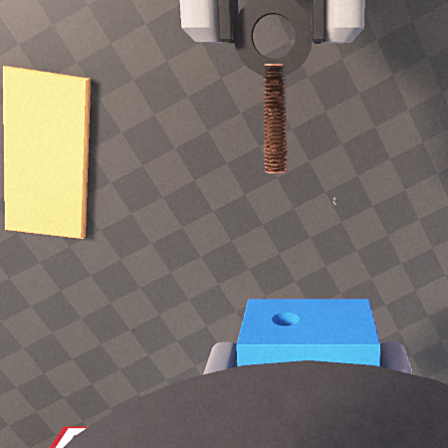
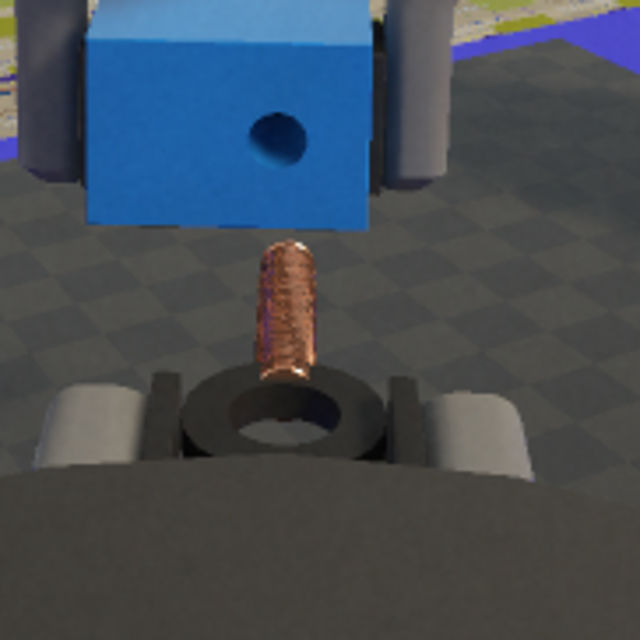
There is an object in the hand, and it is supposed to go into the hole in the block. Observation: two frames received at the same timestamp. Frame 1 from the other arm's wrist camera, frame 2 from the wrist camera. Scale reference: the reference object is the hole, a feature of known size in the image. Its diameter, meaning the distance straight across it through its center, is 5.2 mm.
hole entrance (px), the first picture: (285, 319)
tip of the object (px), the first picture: (276, 171)
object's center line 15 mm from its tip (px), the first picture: (274, 79)
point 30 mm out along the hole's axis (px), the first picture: (283, 162)
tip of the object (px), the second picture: (287, 265)
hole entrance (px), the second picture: (277, 140)
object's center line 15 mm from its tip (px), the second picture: (285, 374)
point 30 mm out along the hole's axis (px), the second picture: (270, 307)
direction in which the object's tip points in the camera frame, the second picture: [0.00, -0.25, 0.97]
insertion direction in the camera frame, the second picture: [0.00, -0.25, 0.97]
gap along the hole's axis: 29 mm
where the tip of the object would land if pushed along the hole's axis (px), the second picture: (291, 111)
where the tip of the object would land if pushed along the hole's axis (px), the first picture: (278, 326)
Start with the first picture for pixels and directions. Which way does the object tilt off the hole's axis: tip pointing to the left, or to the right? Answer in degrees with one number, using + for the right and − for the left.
0.0
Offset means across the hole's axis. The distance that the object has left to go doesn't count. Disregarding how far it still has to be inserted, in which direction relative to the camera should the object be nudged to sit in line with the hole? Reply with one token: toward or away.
away
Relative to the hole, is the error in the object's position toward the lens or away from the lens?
Toward the lens
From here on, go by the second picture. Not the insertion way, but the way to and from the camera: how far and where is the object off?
3 mm too close to the camera
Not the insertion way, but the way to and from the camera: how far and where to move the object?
3 mm farther from the camera
